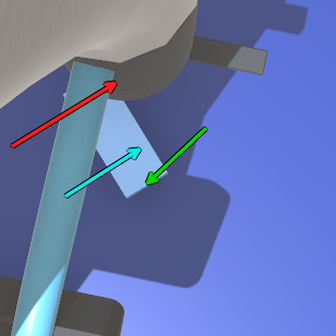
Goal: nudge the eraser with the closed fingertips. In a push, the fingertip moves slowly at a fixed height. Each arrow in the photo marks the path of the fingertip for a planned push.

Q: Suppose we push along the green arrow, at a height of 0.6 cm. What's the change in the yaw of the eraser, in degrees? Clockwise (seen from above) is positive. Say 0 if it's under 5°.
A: 29
